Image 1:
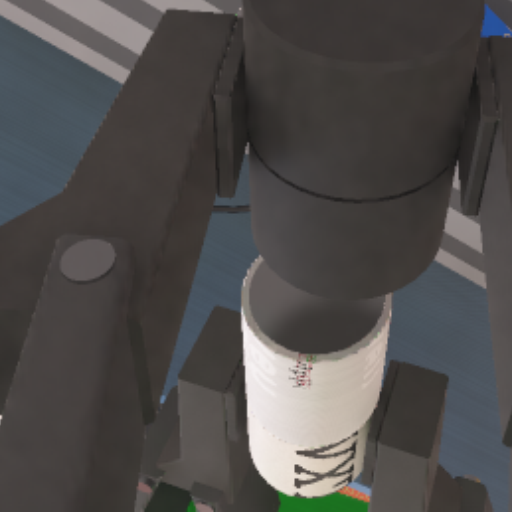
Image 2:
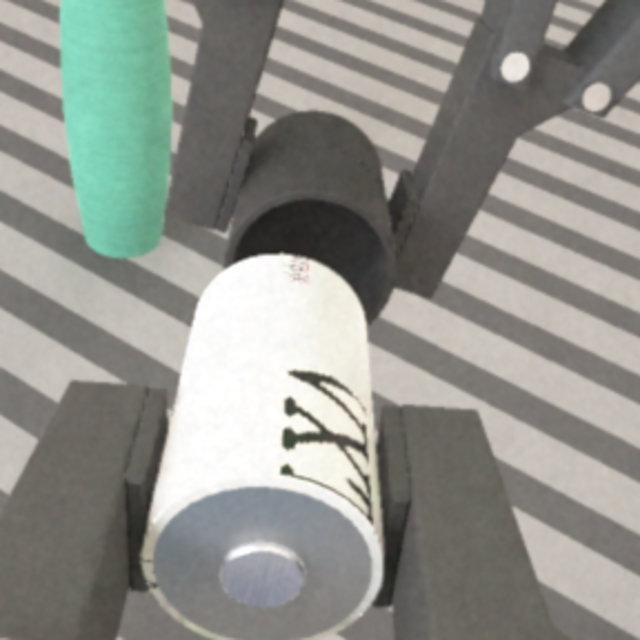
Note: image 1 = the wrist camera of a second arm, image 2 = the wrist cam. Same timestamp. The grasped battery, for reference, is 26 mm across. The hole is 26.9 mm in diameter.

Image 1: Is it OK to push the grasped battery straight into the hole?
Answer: No. Move the grasped battery 4.3 mm right and 1.0 mm towards the camera. Then slide it straight in.

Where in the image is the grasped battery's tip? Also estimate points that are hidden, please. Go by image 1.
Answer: (317, 291)

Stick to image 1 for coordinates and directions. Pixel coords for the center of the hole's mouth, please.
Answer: (348, 218)

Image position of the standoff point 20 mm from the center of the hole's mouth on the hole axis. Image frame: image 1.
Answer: (342, 294)

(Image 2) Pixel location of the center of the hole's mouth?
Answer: (310, 273)

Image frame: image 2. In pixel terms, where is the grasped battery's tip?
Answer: (280, 331)

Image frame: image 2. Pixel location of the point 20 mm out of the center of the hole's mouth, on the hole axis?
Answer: (308, 332)

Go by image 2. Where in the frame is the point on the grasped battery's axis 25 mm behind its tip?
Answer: (273, 430)

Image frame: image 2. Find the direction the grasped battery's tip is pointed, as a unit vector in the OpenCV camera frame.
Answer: [0.02, -0.58, 0.82]

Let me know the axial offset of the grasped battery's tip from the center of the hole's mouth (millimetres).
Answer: 20.8

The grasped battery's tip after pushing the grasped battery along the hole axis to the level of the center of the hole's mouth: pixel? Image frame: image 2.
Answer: (284, 270)

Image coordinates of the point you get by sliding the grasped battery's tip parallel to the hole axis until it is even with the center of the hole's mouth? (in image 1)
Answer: (321, 212)
